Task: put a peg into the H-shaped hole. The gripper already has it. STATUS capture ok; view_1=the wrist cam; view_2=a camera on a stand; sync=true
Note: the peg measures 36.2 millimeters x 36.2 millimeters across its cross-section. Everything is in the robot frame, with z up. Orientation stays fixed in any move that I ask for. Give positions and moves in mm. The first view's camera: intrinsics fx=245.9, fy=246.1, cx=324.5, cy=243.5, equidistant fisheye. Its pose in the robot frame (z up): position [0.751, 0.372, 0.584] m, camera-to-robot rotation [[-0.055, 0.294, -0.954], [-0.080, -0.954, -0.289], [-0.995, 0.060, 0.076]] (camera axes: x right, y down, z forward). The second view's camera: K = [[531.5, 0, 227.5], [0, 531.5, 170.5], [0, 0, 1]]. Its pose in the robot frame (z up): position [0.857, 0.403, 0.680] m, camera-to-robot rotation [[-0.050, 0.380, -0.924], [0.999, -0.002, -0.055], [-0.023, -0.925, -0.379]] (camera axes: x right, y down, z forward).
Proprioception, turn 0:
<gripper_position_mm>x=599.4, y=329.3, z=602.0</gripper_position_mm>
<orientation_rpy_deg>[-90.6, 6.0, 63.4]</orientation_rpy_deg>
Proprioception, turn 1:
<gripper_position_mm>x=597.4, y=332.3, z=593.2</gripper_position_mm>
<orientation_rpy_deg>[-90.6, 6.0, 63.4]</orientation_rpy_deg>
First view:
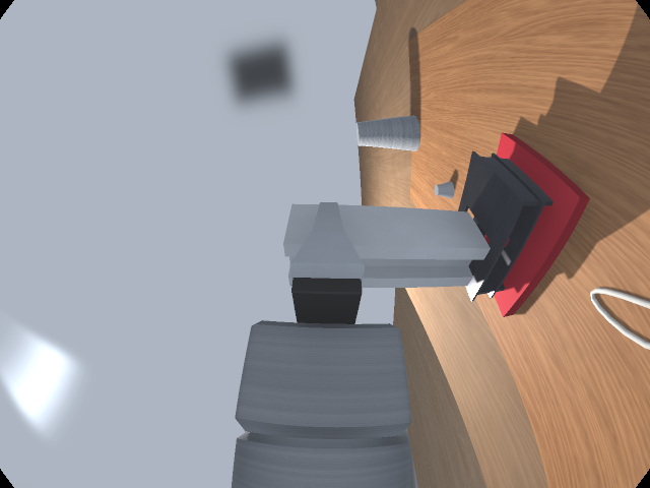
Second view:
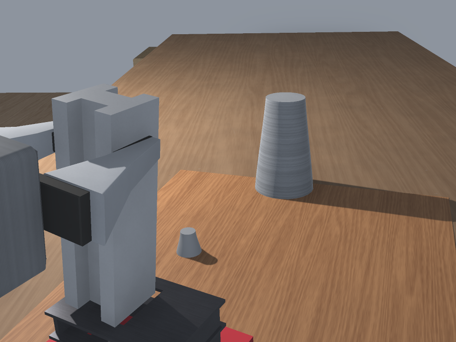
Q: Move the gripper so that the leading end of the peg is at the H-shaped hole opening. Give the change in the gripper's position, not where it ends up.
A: x=-3.0, y=4.0, z=-2.2
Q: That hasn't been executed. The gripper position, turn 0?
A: x=599.4, y=329.3, z=602.0
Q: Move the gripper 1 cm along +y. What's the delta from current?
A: x=0.0, y=10.0, z=0.0
